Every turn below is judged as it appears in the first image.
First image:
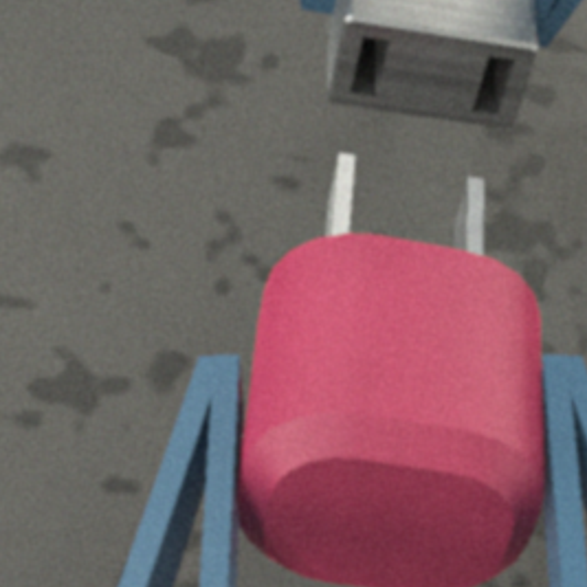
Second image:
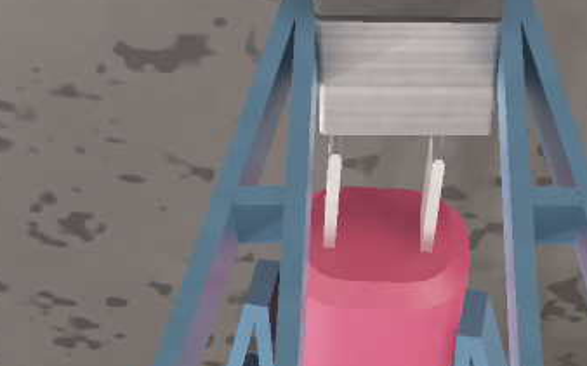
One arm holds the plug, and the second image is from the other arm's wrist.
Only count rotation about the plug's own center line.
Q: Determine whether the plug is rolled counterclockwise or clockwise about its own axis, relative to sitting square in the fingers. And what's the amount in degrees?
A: clockwise, 10°

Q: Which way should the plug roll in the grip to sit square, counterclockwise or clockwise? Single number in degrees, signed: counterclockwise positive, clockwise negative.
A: 10
